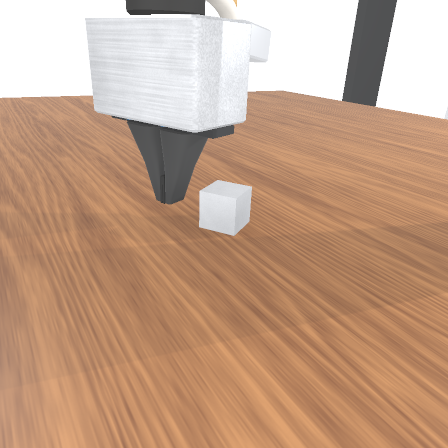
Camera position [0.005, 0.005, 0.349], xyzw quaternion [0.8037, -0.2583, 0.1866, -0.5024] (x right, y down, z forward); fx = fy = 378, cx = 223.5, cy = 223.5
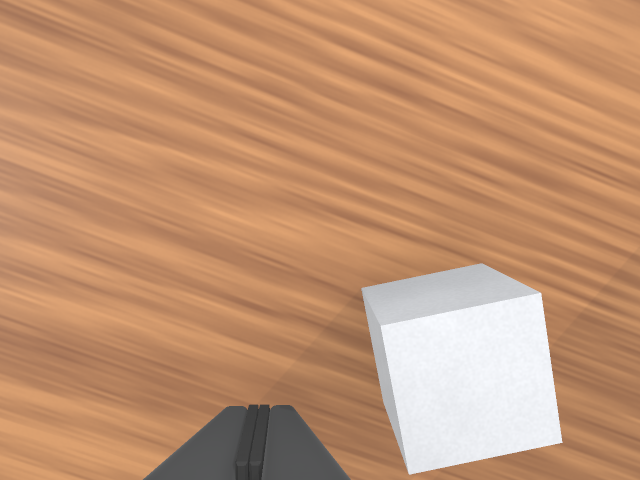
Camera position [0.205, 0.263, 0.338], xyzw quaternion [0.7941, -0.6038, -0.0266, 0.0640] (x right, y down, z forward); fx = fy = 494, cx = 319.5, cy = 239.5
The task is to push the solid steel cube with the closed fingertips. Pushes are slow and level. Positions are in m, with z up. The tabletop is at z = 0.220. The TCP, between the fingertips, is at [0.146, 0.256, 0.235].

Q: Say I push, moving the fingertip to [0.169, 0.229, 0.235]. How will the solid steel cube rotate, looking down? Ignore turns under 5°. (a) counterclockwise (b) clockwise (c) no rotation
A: c

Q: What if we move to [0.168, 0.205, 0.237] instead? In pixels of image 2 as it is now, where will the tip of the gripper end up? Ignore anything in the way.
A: [511, 409]
